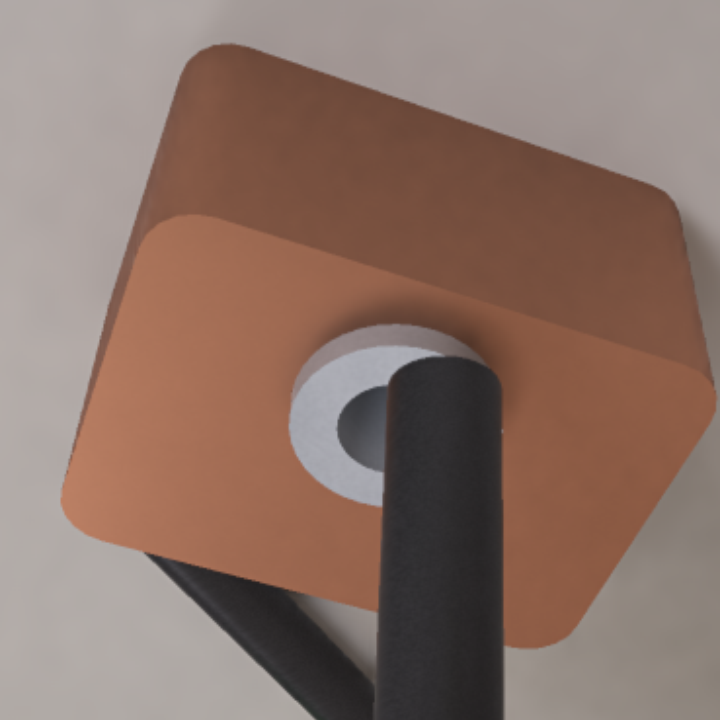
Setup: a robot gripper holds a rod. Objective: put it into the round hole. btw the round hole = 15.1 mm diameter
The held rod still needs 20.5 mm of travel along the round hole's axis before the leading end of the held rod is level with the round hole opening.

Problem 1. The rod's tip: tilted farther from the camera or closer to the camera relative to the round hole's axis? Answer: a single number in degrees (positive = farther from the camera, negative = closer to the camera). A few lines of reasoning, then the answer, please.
If it were straight, the rod would be seen about 40° from end-on
It's seen about 54° from end-on
Its tail end leans 54 - 40 = 14° farther from the camera, so its tip points closer to the camera
So: -14

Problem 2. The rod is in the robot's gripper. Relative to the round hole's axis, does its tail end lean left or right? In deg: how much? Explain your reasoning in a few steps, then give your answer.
Tip at x=444, y=390
30 mm back along its center line: x=440, y=638
If it were straight, that would be at x=446, y=593
The difference has a component of 4.0 px left
At about 10.42 px/mm, that's 4.0 / 10.42 = 0.4 mm
Its tail end leans asin(0.4 / 30) = 1° that way, so its tip points right
So: 1° left

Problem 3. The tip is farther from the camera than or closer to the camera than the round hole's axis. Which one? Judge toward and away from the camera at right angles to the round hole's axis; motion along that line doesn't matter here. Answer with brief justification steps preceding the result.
Tip at x=444, y=390, round hole at x=396, y=430
Gap along the axis ≈ 20.5 mm
Pushed straight in, it lands at x=443, y=279
Its miss has a component of 151.3 px closer to the camera
Scale that way ≈ 6.41 px/mm
Offset = 151.3 / 6.41 = 23.6 mm
So: closer
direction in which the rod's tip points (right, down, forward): [0.02, -0.83, 0.56]
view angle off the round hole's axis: 41°
